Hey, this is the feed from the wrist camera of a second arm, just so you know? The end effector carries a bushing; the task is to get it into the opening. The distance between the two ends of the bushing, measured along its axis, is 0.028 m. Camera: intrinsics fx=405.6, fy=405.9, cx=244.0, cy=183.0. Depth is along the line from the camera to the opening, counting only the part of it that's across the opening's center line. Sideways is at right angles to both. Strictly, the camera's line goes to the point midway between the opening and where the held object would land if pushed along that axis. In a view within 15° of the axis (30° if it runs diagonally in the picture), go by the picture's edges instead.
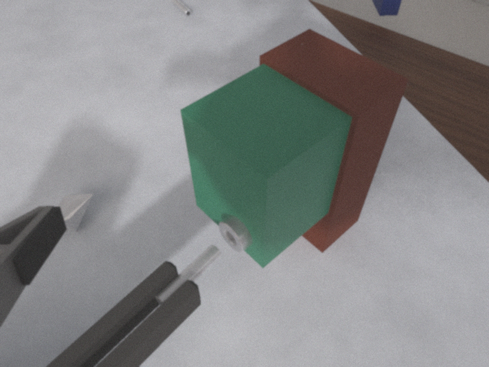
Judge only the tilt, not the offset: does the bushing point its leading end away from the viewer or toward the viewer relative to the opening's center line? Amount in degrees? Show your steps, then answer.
Leading end at (216, 250)
20 mm back along its center line: (178, 286)
If it were straight, that would be at (174, 282)
The difference has a component of 0.5 px toward the viewer
At about 0.46 px/mm, that's 0.5 / 0.46 = 1.1 mm
Its rear end leans asin(1.1 / 20) = 3° that way, so its leading end points away from the viewer
Final answer: Away, 3°
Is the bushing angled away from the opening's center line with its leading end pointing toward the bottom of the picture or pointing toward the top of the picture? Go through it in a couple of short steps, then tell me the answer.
Leading end at (216, 250)
20 mm back along its center line: (178, 286)
If it were straight, that would be at (174, 282)
The difference has a component of 5.1 px toward the bottom of the picture
At about 2.74 px/mm, that's 5.1 / 2.74 = 1.9 mm
Its rear end leans asin(1.9 / 20) = 5° that way, so its leading end points toward the top of the picture
Final answer: Up
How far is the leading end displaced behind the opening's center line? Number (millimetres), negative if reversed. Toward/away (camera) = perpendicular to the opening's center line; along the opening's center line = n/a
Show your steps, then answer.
Leading end at (216, 250), opening at (230, 237)
Gap along the axis ≈ 7.1 mm
Pushed straight in, it lands at (229, 239)
Its miss has a component of 1.2 px away from the viewer
Scale that way ≈ 0.82 px/mm
Offset = 1.2 / 0.82 = 1.5 mm
Final answer: 1.5
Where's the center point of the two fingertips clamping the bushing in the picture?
(186, 280)
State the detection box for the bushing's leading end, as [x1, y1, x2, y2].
[210, 244, 221, 256]
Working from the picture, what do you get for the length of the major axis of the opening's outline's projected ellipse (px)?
17 px
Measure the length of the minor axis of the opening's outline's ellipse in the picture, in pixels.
5 px
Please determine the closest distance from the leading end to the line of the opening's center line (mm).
1.6 mm
